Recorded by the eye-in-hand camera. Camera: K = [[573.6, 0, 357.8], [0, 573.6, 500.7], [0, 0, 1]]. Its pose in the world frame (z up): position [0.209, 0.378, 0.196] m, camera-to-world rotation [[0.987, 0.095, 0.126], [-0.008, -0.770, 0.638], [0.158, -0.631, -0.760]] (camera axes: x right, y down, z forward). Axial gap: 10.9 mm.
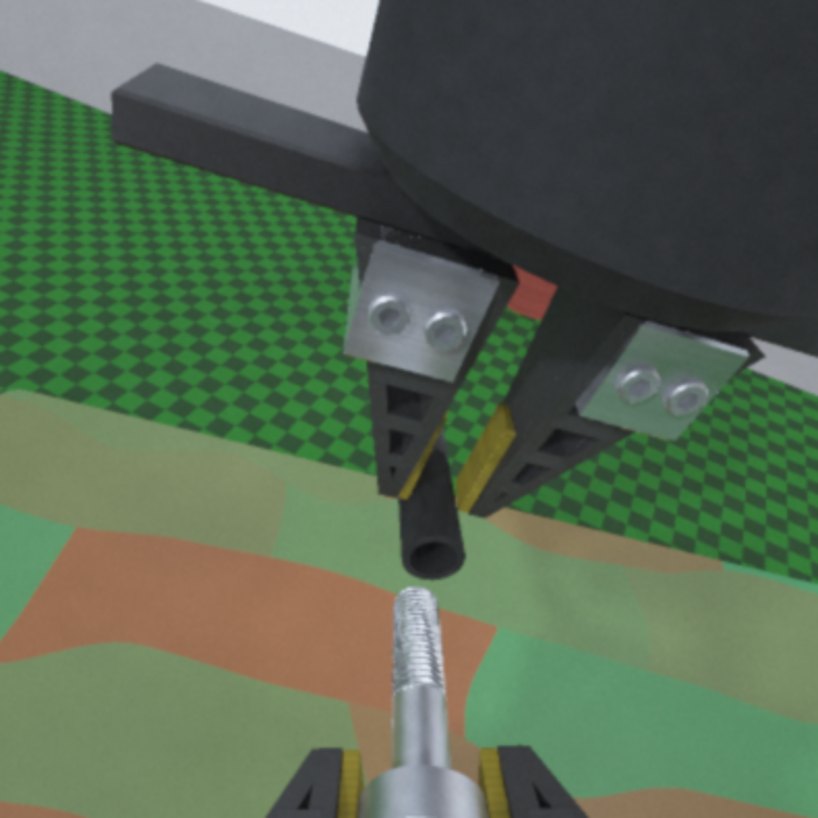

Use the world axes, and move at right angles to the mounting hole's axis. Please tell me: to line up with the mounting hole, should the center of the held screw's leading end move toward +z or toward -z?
+z
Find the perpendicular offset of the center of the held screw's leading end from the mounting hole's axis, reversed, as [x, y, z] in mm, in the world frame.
[4.0, 0.0, 0.9]
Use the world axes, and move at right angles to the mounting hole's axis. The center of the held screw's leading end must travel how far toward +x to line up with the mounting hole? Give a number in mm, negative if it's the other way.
4.0
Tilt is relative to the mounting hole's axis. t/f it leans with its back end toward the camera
true
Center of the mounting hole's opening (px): [433, 558]
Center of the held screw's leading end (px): [415, 603]
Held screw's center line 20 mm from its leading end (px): [418, 688]
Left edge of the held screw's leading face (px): [394, 604]
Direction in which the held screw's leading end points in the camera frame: [0.07, -0.47, 0.88]
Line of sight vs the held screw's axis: 38 deg
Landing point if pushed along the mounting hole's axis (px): [412, 559]
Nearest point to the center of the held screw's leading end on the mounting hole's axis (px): [438, 602]
